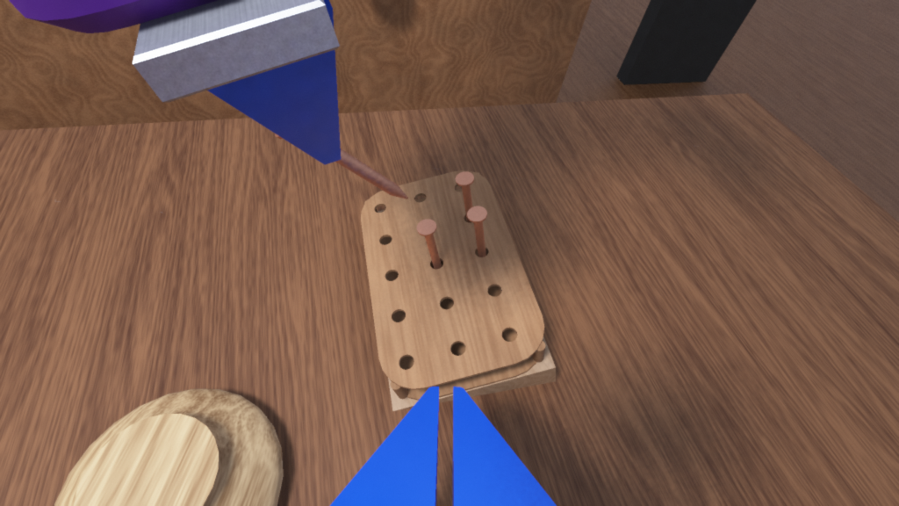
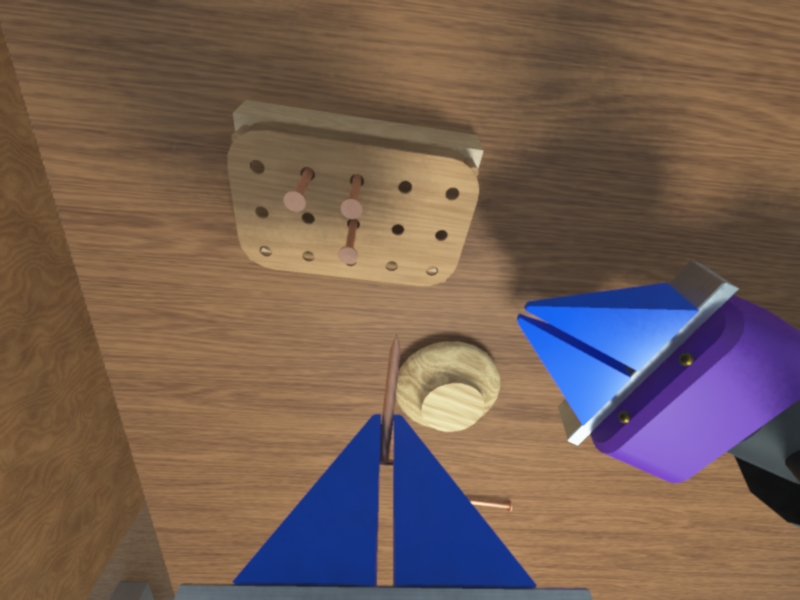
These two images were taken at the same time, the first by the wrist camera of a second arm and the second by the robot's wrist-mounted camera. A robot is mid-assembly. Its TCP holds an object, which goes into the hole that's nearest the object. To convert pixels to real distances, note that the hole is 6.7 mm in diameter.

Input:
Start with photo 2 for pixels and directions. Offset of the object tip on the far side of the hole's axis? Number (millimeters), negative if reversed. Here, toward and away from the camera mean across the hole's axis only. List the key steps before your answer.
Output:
Photo 2: tip at (397, 334), hole at (397, 229)
Photo 1: tip at (407, 198), hole at (446, 302)
Let g be the gap along the axis, d the offset away from photo 2's camera, and s the offset to the right in photo 2
s ≈ -1.0 mm
In photo 2 it looks 37.8 mm out along the axis: 0.49 g + 0.87 d = 37.8
In photo 1 it looks 36.1 mm out along the axis: 0.49 g - 0.12 d - 0.86 s = 36.1
Solving: g = 72.6 mm, d = 2.6 mm
Answer: 2.6
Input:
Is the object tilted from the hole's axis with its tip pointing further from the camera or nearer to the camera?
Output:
Nearer
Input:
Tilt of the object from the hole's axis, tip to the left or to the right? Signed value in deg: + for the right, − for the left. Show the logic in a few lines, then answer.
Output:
Tip at (397, 334)
30 mm back along its center line: (387, 419)
If it were straight, that would be at (397, 404)
The difference has a component of 11.2 px to the left
At about 3.07 px/mm, that's 11.2 / 3.07 = 3.6 mm
Its back end leans asin(3.6 / 30) = 7° that way, so its tip points to the right
Answer: 7
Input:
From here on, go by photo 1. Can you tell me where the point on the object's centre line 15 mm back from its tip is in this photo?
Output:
(372, 176)
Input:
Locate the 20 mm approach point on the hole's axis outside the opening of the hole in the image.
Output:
(440, 280)
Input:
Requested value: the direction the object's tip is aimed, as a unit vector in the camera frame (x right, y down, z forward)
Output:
[0.65, 0.36, 0.67]
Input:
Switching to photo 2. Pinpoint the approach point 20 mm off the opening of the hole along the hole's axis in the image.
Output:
(398, 251)
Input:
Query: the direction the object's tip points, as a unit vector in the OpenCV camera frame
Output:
[0.11, -0.95, 0.28]
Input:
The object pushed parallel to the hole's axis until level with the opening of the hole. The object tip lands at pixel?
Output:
(395, 234)
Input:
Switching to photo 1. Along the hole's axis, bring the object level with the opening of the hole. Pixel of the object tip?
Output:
(440, 303)
